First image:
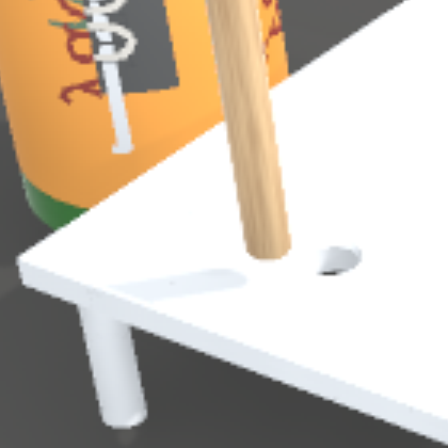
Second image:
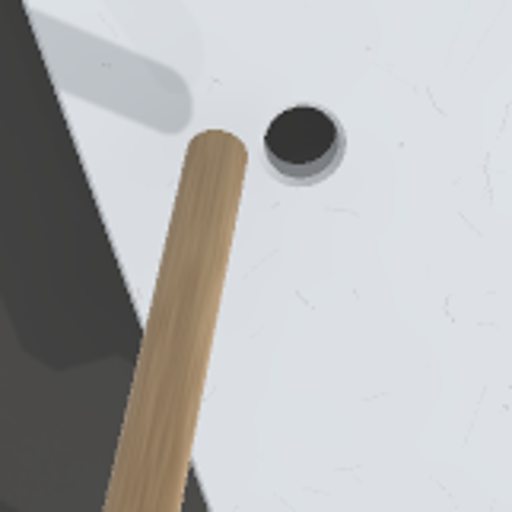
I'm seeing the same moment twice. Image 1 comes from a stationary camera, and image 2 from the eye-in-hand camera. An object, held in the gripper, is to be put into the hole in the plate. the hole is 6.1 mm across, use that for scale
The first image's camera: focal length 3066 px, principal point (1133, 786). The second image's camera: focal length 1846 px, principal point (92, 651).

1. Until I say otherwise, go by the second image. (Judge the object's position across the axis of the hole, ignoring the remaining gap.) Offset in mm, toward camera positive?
1.2 mm
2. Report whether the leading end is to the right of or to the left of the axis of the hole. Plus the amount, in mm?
6.8 mm left
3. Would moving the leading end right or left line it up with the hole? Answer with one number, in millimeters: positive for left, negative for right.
-6.8
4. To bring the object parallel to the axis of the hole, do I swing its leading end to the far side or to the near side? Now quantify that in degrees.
14° to the far side
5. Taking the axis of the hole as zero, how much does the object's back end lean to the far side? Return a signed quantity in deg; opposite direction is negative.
14
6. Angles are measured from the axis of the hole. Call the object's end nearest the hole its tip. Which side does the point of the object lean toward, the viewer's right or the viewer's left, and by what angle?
The viewer's right, 8°
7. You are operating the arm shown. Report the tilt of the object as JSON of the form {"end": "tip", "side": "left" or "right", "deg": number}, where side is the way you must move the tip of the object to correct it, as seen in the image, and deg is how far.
{"end": "tip", "side": "left", "deg": 8}
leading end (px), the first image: (268, 244)
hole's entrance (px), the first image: (330, 257)
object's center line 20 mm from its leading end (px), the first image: (248, 113)
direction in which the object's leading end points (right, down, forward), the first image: [-0.13, 0.53, 0.84]
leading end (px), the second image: (216, 156)
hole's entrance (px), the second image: (301, 144)
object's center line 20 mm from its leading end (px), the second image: (183, 315)
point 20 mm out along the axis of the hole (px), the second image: (312, 241)
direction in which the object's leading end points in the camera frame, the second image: [0.17, -0.76, 0.63]
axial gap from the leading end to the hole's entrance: 4.3 mm
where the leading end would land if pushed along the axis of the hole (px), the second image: (216, 137)
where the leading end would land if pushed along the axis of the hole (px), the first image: (273, 277)
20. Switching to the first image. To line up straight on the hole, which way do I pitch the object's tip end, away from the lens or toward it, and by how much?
Toward the lens, 16°
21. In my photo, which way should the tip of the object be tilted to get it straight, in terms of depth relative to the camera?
Toward the camera
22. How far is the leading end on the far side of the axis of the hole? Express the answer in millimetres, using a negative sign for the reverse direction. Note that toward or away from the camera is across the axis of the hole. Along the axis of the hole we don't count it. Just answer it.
-2.8
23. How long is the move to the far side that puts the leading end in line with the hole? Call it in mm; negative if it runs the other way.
2.8
